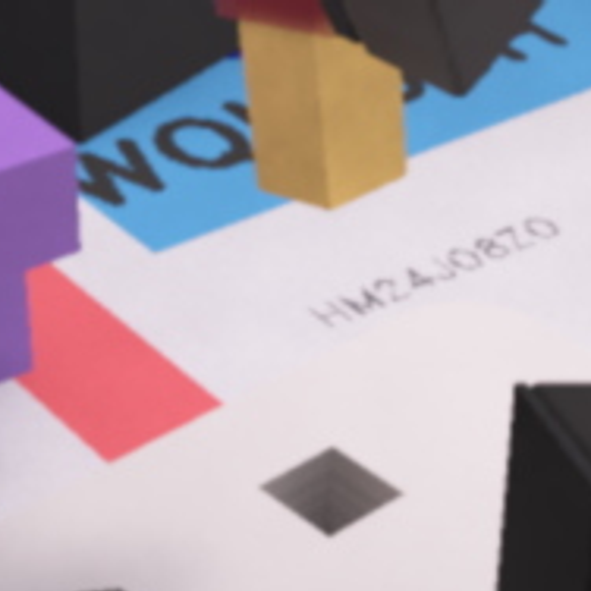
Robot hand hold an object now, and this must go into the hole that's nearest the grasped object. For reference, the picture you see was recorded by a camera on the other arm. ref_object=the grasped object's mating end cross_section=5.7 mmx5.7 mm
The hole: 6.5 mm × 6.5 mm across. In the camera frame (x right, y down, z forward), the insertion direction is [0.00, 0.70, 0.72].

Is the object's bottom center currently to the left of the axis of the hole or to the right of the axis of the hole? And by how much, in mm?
Left, 1 mm
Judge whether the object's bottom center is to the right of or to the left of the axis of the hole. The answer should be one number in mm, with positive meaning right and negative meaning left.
-1
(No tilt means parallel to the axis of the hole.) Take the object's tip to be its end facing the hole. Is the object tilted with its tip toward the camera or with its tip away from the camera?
It's tilted 8° with its tip toward the camera.
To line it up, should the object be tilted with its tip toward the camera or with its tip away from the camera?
Tilt it 8° with its tip away from the camera.
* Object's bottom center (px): (332, 184)
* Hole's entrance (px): (331, 490)
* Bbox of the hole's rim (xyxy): [257, 445, 405, 537]
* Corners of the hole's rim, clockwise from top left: (257, 487), (332, 445), (405, 493), (329, 537)
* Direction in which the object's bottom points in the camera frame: [0.13, 0.80, 0.59]
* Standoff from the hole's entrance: 21 mm
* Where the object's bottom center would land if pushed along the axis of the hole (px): (314, 495)
